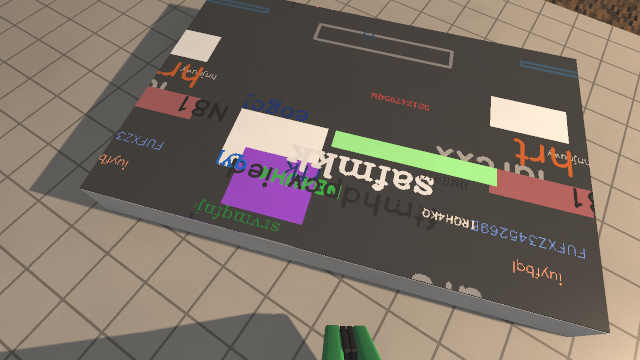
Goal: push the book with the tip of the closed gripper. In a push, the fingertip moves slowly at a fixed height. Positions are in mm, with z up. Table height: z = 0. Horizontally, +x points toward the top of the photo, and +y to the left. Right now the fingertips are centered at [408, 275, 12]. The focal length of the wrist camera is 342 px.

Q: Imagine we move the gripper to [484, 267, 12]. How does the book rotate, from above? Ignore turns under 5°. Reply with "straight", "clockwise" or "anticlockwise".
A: straight

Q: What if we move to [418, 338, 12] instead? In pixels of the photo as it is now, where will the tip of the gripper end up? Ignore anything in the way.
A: [148, 322]

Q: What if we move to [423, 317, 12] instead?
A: [216, 308]

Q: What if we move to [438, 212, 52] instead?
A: [600, 226]
